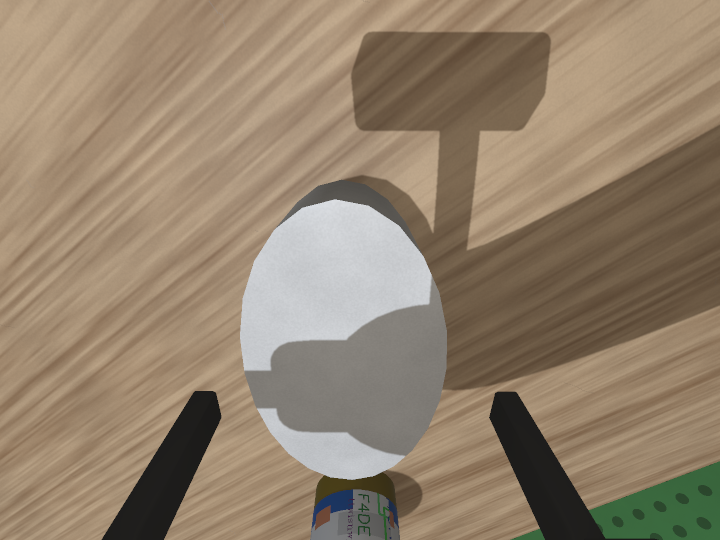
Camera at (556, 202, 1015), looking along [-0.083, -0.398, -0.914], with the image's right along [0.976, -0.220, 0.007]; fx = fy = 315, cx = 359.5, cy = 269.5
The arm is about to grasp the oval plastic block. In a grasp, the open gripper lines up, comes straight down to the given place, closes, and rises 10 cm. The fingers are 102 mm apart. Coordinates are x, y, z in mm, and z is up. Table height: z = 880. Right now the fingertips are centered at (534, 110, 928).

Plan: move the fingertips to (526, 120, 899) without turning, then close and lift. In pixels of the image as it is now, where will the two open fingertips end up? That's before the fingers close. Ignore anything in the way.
(219, 342) and (447, 342)

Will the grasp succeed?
Yes.

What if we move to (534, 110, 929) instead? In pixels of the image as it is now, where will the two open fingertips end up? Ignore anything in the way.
(218, 407) and (492, 407)

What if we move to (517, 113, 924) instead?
(178, 400) and (442, 400)

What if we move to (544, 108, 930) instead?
(243, 410) and (520, 410)

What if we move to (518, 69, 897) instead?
(245, 420) and (441, 420)
